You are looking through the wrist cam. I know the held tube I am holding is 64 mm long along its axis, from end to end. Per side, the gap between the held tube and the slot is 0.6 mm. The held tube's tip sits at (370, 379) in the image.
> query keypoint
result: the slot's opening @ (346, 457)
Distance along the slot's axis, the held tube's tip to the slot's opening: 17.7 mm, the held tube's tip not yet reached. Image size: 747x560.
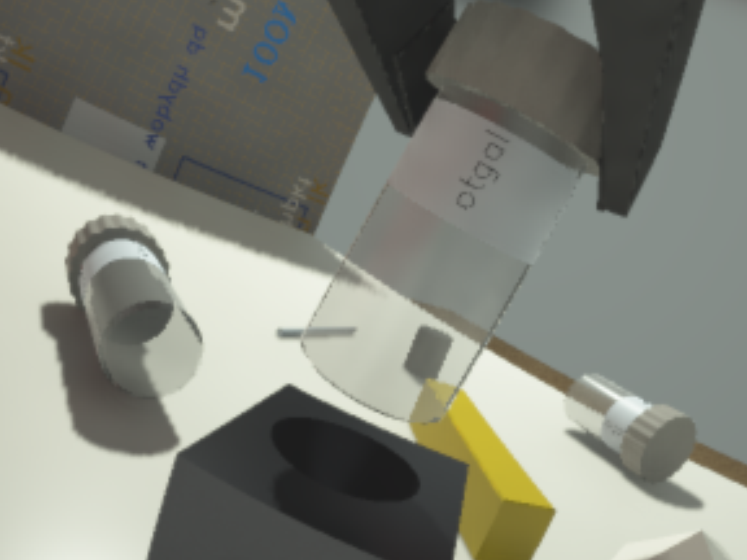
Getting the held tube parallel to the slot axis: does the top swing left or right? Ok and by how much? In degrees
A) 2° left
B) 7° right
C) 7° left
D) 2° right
C

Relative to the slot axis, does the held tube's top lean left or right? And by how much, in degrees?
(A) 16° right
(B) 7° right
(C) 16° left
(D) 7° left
B

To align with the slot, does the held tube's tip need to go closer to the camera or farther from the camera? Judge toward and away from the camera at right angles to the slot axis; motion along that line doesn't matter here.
Farther

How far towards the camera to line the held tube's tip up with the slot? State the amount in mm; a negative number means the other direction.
-4.1

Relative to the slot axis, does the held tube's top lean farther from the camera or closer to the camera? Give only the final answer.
Closer

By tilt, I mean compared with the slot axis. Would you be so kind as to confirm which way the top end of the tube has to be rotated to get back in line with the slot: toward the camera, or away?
Away

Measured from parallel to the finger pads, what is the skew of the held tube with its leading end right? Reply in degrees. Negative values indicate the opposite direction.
-7
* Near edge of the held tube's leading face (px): (359, 403)
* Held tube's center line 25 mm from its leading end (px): (440, 257)
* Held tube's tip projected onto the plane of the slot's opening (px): (336, 462)
